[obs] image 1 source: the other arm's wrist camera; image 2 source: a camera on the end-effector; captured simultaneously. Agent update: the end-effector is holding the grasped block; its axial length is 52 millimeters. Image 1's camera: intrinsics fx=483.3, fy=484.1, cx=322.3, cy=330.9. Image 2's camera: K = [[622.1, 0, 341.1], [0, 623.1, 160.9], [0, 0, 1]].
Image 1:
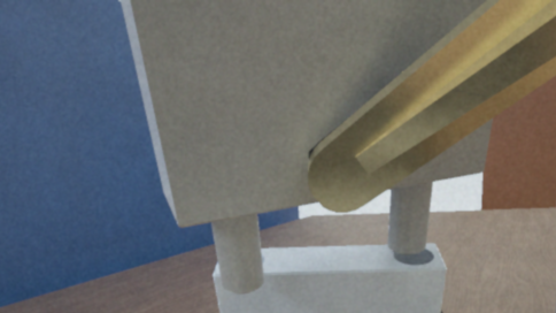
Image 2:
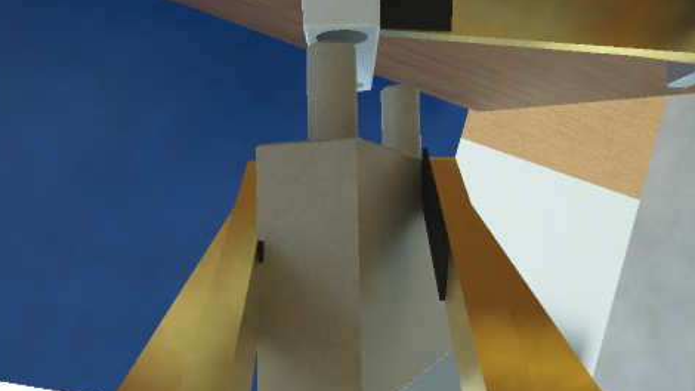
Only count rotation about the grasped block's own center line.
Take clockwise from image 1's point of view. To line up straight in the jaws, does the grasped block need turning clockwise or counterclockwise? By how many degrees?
Clockwise, 22.4 deg
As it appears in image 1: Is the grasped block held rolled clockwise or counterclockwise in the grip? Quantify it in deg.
Counterclockwise, 22.4 deg
